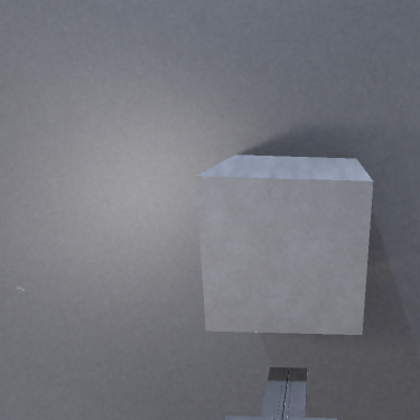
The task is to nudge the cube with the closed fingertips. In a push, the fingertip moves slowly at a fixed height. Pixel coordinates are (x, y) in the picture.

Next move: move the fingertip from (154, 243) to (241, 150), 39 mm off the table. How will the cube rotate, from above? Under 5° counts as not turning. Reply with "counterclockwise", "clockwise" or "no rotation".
clockwise
